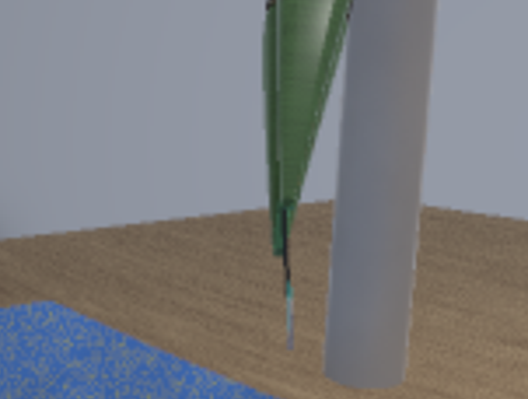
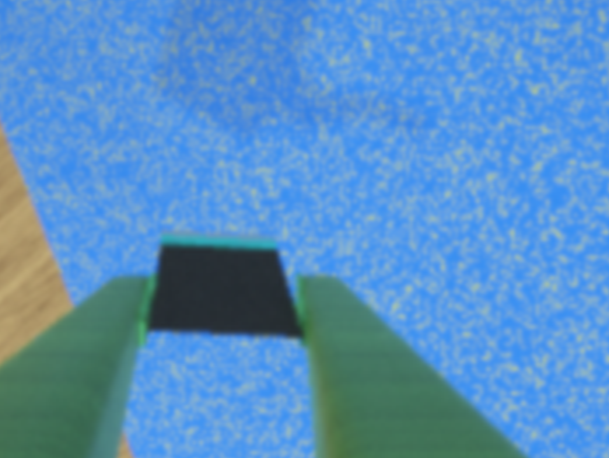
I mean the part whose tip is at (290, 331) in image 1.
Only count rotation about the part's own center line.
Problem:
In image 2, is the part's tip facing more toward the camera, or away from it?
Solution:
Away

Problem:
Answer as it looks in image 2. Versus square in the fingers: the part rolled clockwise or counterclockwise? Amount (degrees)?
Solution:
Clockwise, 3.8°

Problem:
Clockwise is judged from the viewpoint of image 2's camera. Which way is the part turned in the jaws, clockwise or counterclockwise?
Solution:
Clockwise

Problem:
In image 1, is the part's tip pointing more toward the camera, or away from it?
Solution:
Toward
